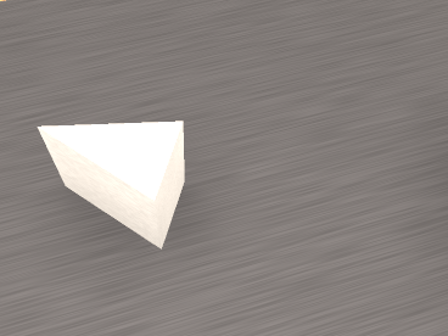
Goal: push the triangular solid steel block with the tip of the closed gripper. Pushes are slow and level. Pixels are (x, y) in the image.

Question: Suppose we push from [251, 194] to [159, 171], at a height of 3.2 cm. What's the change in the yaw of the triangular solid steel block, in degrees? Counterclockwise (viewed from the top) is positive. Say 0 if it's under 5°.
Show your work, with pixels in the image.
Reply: In the image, it goes mostly left.
The center of mass is at [131, 179]. Projected to the push's height, it's at [127, 163].
The push's line passes through the center of mass.
Pushing left, through the center of mass, slides it with almost no turn.
Answer: 0
